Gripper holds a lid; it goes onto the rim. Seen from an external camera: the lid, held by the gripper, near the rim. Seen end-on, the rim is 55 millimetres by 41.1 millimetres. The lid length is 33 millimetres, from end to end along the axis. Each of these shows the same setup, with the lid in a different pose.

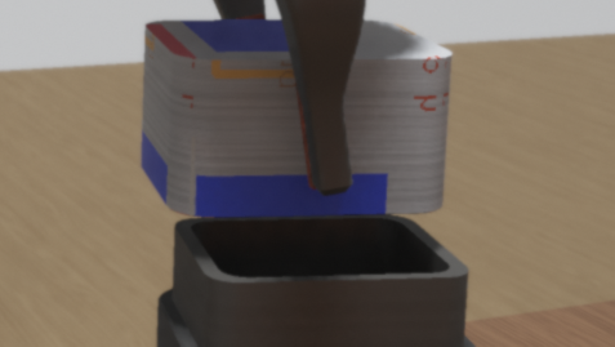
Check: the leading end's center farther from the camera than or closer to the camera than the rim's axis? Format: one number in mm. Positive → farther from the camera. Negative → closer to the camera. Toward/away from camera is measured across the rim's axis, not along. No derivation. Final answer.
13.5
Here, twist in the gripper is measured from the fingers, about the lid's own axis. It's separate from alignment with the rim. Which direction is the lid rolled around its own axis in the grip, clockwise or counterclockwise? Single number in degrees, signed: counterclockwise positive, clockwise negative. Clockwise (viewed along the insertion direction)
0
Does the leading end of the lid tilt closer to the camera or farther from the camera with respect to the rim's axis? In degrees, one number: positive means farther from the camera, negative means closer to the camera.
0
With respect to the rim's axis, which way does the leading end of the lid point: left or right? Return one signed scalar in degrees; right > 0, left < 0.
0
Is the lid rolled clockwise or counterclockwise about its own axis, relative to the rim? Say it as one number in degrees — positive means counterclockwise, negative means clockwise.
0
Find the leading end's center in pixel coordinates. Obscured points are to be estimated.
(285, 184)
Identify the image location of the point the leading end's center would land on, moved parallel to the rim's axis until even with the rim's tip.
(284, 223)

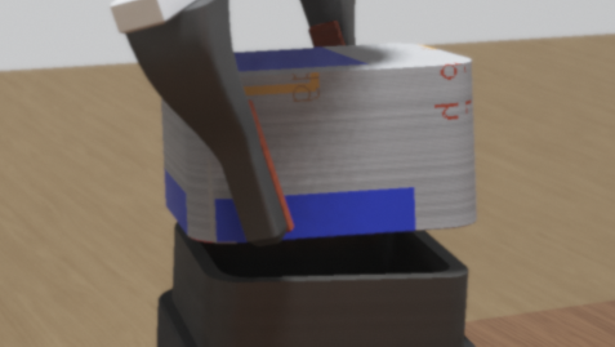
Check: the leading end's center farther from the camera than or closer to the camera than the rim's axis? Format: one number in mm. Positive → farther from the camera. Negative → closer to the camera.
3.6
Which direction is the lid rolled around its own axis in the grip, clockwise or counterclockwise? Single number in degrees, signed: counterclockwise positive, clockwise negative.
32
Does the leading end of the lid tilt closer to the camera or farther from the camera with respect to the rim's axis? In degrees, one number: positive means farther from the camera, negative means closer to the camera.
-5
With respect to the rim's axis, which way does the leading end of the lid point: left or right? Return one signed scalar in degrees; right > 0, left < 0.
5
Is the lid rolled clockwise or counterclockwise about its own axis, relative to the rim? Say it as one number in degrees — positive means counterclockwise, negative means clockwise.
-2
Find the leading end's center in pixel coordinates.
(314, 212)
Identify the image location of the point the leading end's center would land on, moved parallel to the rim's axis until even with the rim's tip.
(312, 240)

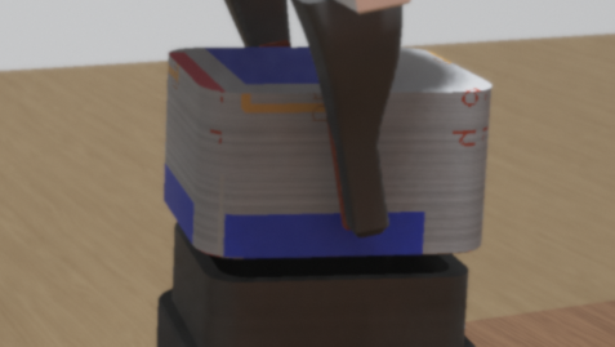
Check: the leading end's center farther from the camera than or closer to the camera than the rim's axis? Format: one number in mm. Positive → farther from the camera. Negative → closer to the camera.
0.2
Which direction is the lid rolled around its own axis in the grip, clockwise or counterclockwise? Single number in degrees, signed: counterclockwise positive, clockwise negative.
0
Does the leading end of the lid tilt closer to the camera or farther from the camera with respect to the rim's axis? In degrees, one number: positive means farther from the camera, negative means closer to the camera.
0
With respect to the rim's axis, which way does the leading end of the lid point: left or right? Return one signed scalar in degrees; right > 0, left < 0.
0
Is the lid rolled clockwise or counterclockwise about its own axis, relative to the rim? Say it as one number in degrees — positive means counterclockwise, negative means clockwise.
0
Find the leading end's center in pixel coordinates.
(315, 220)
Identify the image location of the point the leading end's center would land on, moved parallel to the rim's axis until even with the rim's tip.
(314, 245)

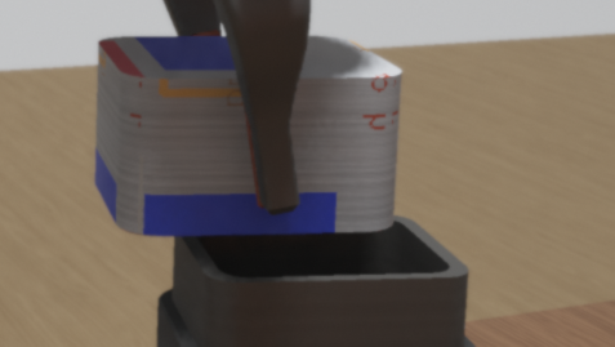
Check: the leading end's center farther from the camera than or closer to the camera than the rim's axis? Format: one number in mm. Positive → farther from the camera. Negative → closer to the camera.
11.0
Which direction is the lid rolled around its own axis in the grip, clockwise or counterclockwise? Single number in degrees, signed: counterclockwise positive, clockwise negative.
0
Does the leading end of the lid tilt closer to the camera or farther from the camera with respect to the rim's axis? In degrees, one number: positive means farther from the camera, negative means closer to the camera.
0
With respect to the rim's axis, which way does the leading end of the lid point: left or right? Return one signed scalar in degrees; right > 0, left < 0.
0
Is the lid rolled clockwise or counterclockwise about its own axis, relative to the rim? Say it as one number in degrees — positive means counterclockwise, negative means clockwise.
0
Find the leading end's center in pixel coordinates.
(238, 201)
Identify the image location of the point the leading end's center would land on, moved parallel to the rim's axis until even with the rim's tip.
(237, 224)

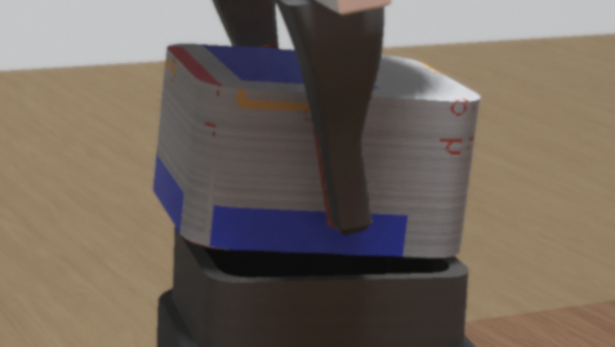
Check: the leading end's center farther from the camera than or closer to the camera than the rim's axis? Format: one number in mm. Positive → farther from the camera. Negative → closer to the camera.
7.0
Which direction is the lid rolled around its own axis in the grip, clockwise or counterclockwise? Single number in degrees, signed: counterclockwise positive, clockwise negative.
0
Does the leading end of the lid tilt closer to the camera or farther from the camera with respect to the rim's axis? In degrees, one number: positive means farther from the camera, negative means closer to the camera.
-1
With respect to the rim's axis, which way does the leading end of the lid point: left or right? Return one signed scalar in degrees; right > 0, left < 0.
-4
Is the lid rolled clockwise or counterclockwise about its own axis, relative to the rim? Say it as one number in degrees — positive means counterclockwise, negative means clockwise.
0
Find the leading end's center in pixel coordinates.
(300, 218)
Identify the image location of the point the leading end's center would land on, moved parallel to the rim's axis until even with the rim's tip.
(299, 234)

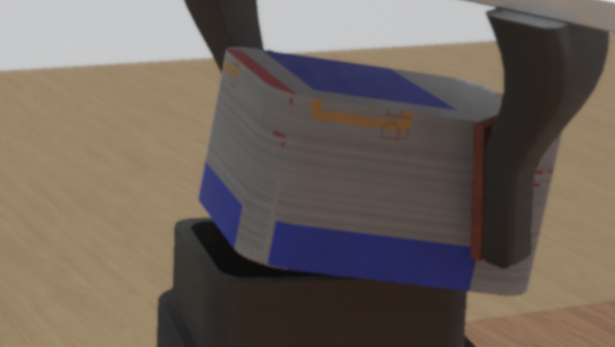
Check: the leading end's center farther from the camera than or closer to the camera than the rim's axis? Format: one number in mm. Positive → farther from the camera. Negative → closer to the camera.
-10.0
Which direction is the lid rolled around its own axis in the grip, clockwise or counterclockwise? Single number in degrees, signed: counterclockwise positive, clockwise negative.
-30
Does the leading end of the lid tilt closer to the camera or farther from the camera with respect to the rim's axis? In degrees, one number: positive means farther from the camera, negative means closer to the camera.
-2
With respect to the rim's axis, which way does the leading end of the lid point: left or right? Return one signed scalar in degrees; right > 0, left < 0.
-8
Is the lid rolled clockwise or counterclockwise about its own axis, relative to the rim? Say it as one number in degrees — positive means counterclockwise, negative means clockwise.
1
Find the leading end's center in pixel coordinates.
(355, 242)
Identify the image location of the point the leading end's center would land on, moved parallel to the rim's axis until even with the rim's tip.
(354, 264)
